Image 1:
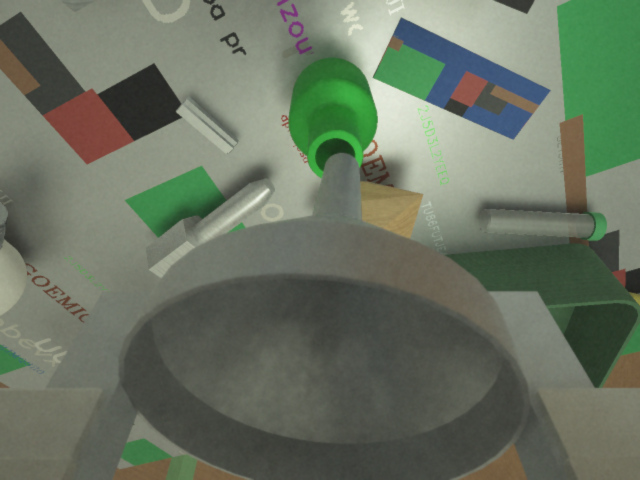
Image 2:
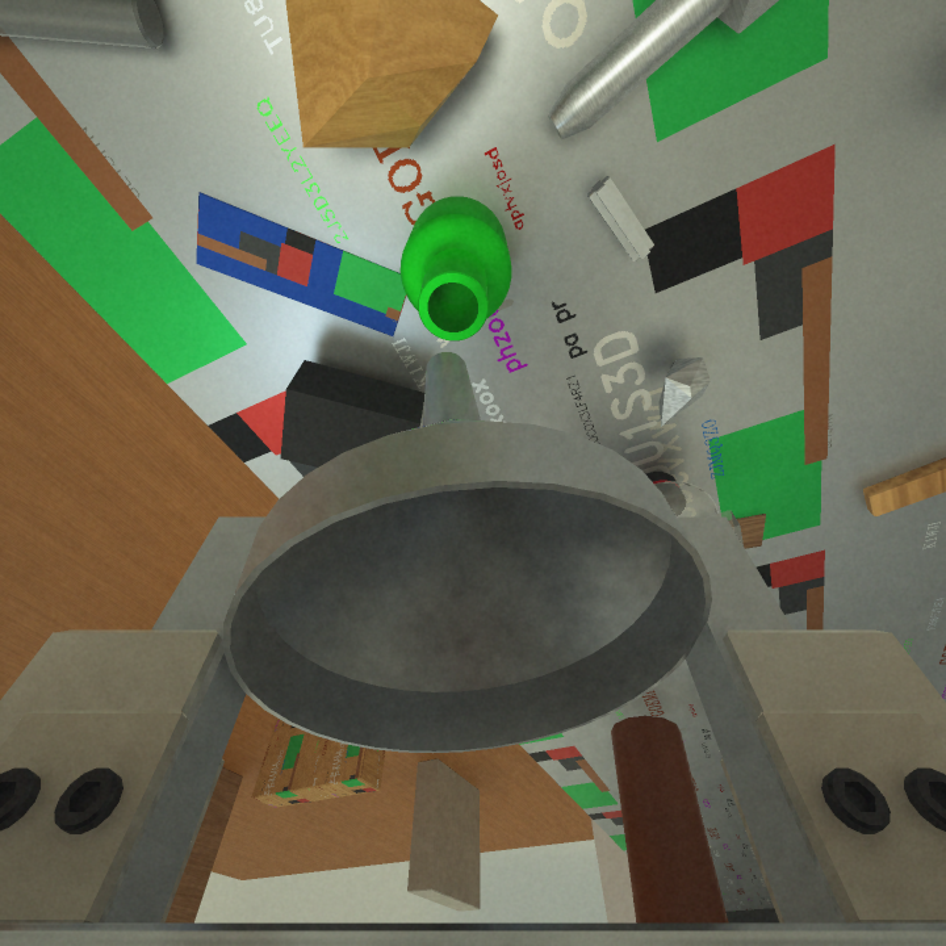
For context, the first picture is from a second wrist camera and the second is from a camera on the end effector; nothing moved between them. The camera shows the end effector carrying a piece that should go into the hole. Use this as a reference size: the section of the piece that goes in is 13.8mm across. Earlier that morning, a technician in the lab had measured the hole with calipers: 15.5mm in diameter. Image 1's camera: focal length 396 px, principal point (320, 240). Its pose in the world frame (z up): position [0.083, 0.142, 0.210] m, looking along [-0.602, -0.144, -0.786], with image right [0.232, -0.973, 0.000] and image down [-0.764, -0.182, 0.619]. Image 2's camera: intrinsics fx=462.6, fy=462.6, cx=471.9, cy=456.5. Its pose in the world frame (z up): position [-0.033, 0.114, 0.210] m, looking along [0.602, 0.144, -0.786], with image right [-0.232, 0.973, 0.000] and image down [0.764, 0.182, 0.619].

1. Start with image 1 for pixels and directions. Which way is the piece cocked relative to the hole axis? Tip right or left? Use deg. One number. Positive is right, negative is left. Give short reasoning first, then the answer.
Tip at (342, 168)
50 mm back along its center line: (331, 277)
If it were straight, that would be at (351, 277)
The difference has a component of 20.9 px left
At about 4.54 px/mm, that's 20.9 / 4.54 = 4.6 mm
Its back end leans asin(4.6 / 50) = 5° that way, so its tip points right
Answer: 5

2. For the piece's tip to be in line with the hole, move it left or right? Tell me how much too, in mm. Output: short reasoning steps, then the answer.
Tip at (342, 168), hole at (335, 157)
Gap along the axis ≈ 24.6 mm
Pushed straight in, it lands at (339, 137)
Its miss has a component of 5.4 px right
Scale that way ≈ 2.68 px/mm
Offset = 5.4 / 2.68 = 2.0 mm
Answer: left, 2.0 mm

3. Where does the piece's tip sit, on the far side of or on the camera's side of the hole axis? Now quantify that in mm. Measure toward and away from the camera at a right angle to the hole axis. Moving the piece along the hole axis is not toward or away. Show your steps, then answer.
Image 1: tip at (342, 168), hole at (335, 157)
Image 2: tip at (446, 370), hole at (453, 308)
Let g be the gap along the axis, d the offset away from image 1's camera, and s the offset to the right in image 1
s ≈ 2.0 mm
In image 1 it looks 3.8 mm out along the axis: 0.45 g + 0.89 d - 0.01 s = 3.8
In image 2 it looks 16.3 mm out along the axis: 0.35 g - 0.92 d + 0.2 s = 16.3
Solving: g = 24.3 mm, d = -8.0 mm
Answer: camera's side, 8.0 mm
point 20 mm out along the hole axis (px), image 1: (337, 183)
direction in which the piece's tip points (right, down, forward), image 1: [0.09, -0.62, 0.78]
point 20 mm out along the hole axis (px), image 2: (450, 335)
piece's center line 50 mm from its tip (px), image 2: (459, 495)
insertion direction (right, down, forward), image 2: [0.00, -0.62, 0.79]
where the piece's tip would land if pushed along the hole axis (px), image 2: (449, 333)
